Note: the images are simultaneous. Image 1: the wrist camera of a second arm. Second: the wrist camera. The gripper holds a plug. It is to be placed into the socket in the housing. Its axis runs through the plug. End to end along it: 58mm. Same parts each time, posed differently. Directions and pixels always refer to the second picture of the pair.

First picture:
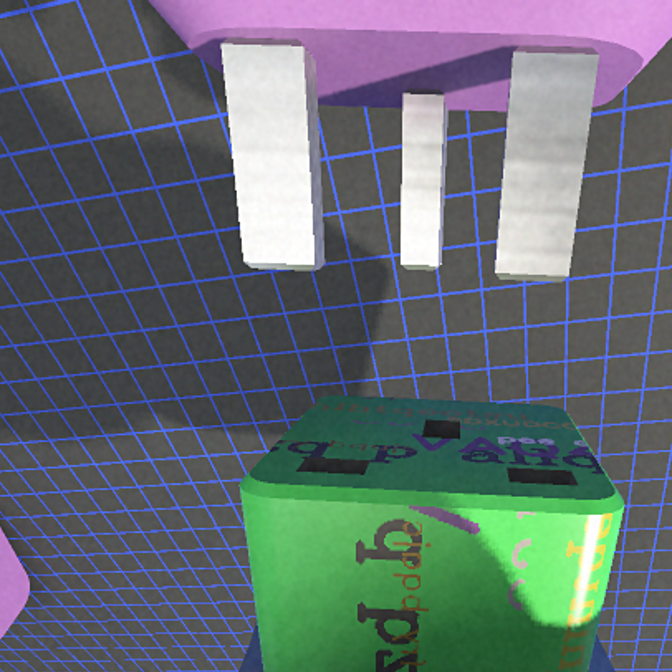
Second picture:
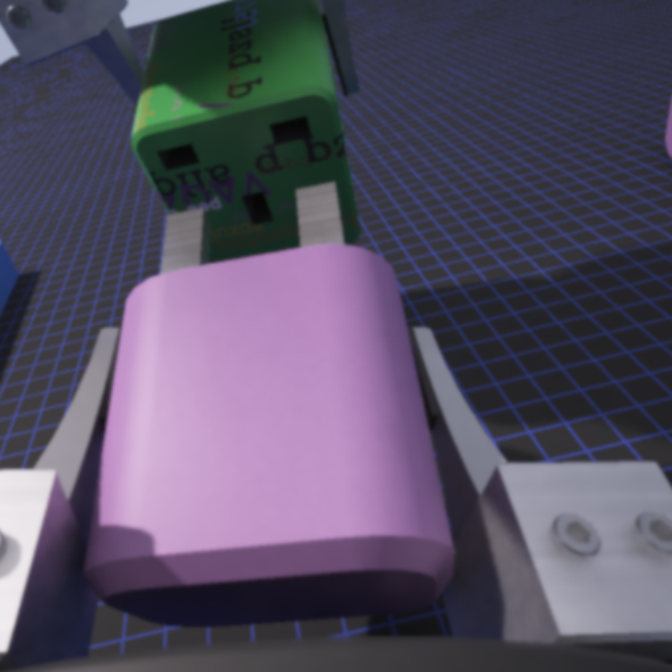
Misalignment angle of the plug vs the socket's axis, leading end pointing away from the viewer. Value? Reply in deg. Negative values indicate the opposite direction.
0
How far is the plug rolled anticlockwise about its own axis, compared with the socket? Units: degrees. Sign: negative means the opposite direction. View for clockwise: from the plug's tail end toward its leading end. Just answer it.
-1
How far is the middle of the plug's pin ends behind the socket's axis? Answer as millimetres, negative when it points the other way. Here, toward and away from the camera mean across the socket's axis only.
-1.3
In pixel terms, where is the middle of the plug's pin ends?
(265,243)
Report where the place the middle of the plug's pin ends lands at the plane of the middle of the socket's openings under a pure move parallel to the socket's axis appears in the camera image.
(263,177)

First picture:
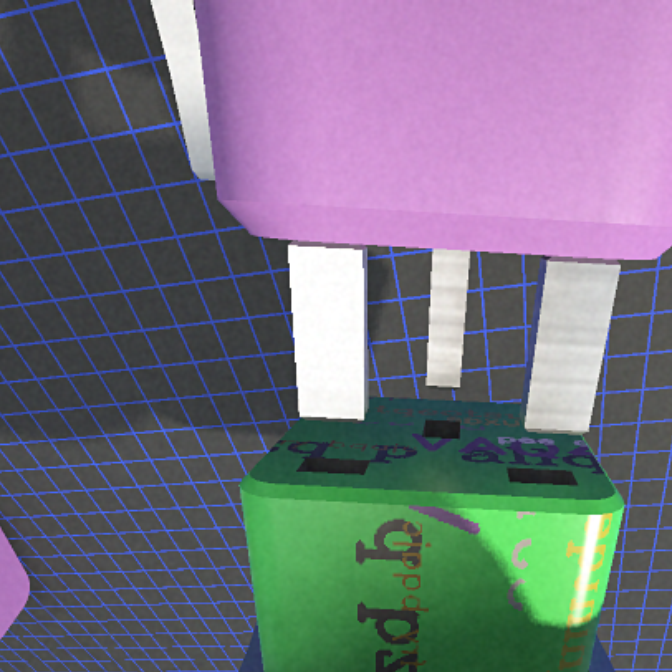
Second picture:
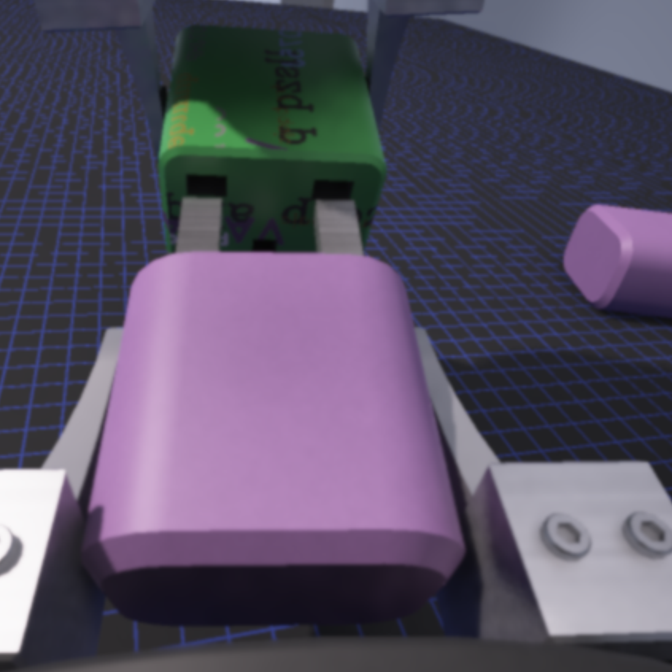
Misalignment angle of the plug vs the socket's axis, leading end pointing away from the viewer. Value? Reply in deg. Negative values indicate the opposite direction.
2
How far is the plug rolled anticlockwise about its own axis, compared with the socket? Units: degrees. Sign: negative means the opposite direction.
2
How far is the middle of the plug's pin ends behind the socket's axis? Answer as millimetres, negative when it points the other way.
-0.3
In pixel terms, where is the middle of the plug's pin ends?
(266,247)
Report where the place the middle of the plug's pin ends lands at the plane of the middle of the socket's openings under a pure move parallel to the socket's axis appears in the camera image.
(266,226)

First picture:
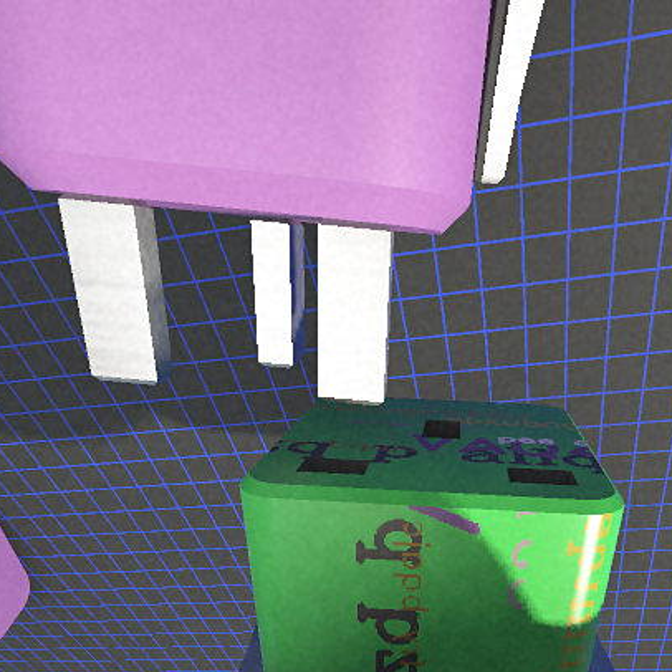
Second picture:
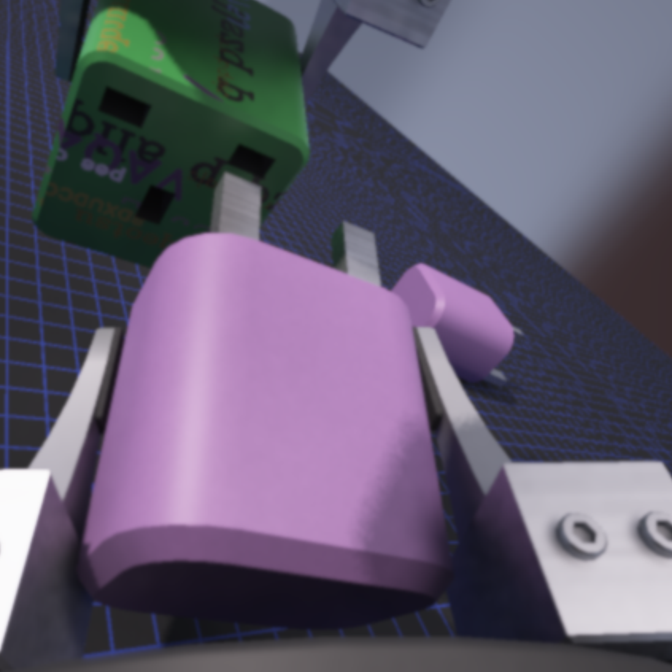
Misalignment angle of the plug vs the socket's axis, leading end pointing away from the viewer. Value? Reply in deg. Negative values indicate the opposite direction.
1
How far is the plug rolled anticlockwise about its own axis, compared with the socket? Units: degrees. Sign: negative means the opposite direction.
2
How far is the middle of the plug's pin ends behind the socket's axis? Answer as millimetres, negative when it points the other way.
8.3
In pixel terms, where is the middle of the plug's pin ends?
(271,245)
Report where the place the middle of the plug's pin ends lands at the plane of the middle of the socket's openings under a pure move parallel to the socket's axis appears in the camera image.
(270,216)

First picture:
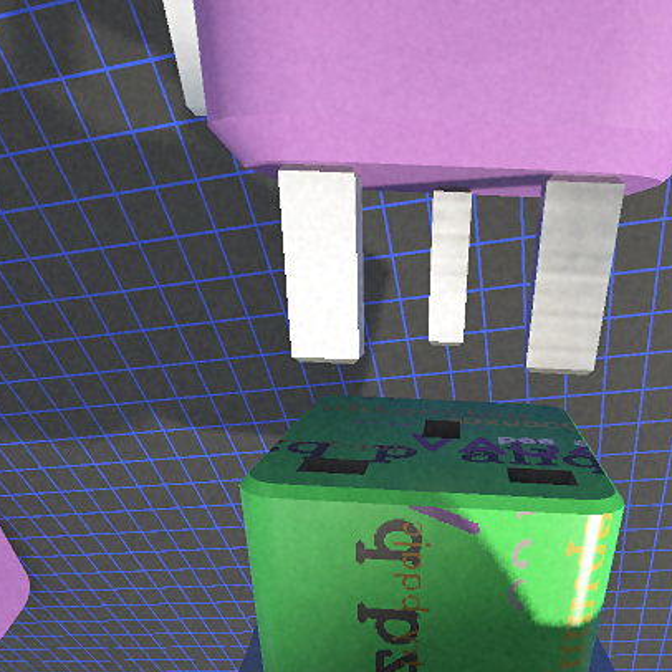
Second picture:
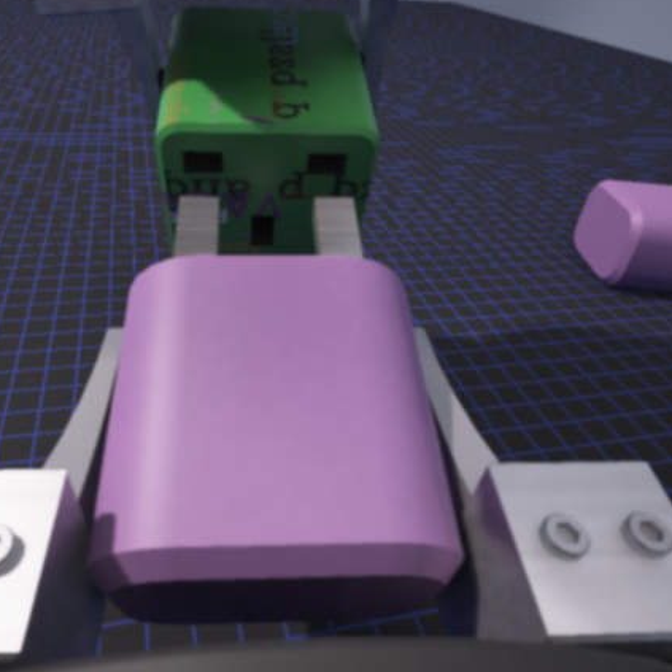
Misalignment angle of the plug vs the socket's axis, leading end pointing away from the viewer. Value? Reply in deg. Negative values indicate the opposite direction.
0
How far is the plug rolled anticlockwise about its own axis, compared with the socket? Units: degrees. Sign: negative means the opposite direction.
0
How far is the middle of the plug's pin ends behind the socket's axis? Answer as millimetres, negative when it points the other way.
0.0
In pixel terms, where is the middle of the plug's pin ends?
(264,243)
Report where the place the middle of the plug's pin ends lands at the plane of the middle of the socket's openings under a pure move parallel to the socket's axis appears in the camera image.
(263,203)

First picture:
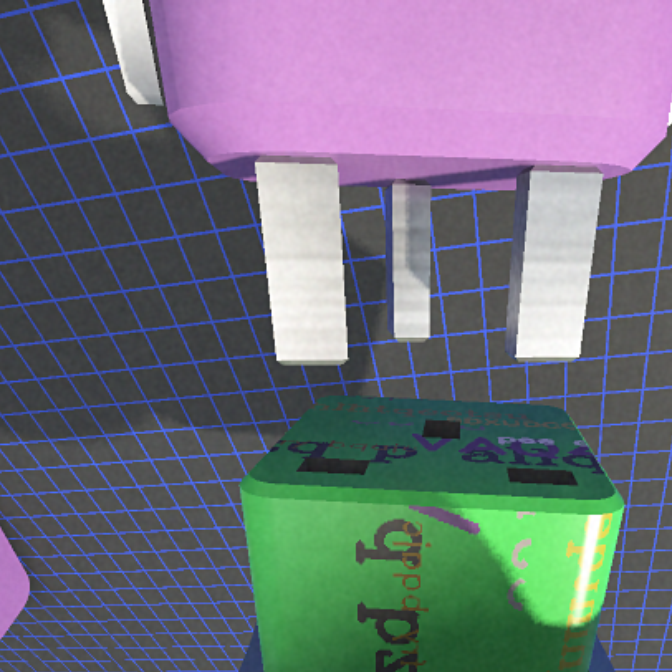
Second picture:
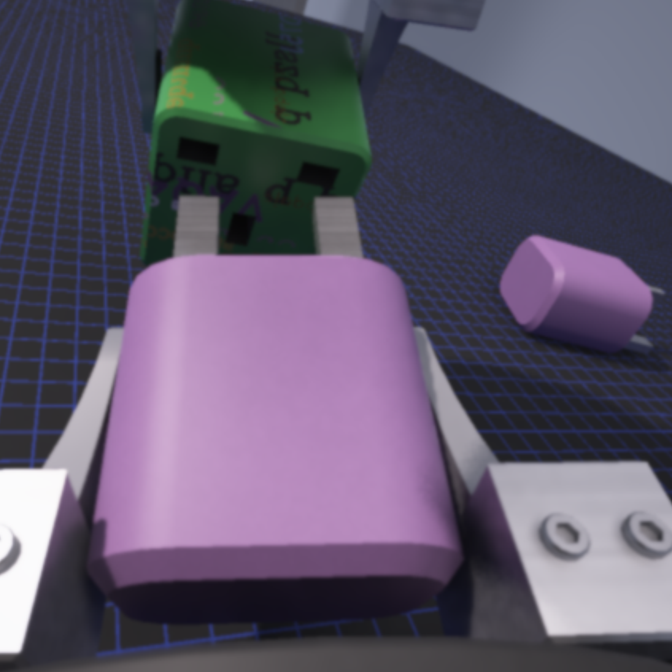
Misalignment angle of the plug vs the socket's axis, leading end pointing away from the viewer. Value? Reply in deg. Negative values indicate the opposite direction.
0
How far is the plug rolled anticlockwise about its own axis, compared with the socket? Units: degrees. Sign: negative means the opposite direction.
12
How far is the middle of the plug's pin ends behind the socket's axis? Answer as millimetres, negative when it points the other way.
-0.2
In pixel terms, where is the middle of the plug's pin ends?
(264,243)
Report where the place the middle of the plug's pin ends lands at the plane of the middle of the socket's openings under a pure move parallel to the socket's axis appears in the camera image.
(264,202)
